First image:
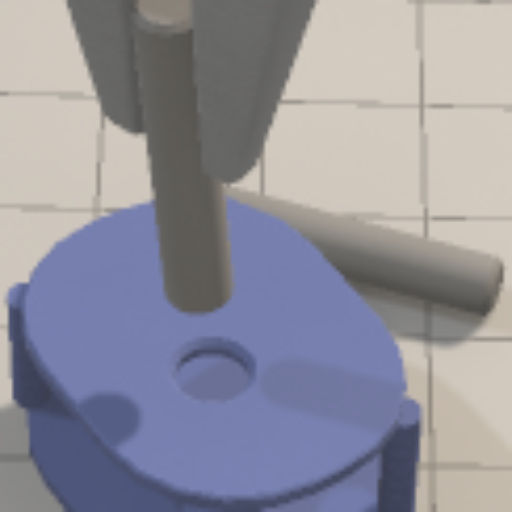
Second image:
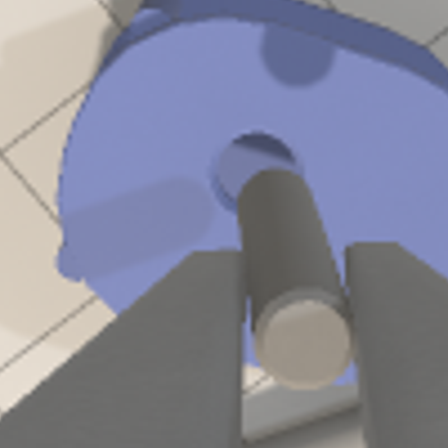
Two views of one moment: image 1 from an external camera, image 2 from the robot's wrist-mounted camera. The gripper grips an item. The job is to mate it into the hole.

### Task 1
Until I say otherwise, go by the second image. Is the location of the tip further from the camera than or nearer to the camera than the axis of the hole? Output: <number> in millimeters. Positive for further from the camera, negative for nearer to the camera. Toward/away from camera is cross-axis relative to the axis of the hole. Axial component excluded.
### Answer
0
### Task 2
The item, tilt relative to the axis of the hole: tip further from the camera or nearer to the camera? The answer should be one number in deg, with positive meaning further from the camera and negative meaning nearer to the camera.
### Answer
+3.5
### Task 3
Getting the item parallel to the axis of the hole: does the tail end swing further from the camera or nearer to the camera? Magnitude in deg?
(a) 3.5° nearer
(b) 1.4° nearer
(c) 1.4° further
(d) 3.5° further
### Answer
d
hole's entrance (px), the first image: [212, 369]
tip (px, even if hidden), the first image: [199, 293]
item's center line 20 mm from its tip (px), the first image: [187, 182]
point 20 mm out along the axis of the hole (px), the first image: [213, 262]
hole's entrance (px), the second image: [256, 173]
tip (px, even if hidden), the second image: [275, 204]
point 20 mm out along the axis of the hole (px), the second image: [255, 223]
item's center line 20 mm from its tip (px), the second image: [285, 250]
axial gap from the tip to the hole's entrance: 13 mm
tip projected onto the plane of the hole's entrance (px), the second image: [274, 173]
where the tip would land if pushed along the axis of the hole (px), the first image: [199, 361]
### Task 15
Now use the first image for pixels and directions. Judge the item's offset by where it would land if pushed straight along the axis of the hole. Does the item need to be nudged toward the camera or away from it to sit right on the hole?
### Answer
Toward it
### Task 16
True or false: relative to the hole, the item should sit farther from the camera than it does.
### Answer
False
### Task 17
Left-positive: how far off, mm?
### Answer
2 mm
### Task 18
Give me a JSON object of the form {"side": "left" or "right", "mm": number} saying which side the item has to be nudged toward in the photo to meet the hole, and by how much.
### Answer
{"side": "right", "mm": 2}
